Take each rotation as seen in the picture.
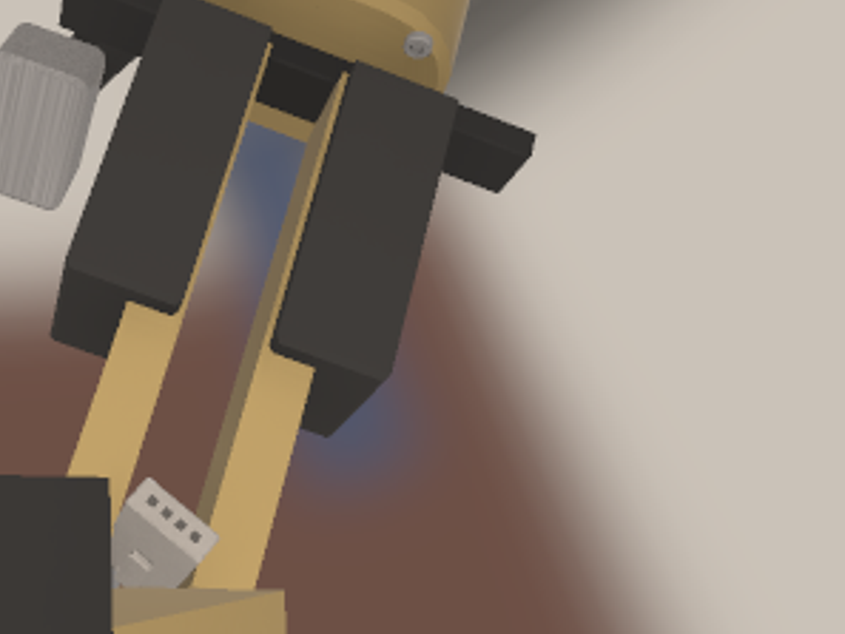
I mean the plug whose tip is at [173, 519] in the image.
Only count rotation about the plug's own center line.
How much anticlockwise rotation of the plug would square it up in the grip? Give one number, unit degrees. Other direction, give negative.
+22.0
